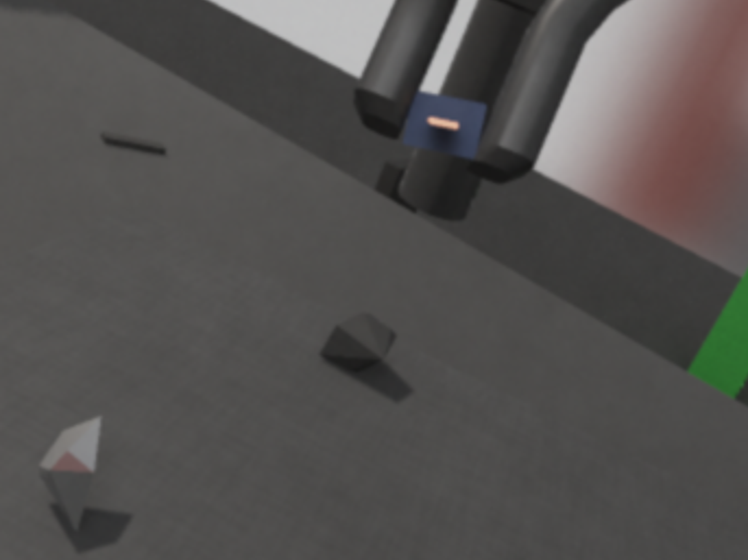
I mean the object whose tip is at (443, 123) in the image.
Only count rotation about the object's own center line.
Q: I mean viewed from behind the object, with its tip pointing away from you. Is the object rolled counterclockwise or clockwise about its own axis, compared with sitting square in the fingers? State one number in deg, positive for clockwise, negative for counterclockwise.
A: +11
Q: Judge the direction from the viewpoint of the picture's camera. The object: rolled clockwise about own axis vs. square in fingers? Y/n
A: No
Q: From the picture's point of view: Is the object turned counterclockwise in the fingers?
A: Yes
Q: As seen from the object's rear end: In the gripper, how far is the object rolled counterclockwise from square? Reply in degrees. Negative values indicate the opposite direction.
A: -11
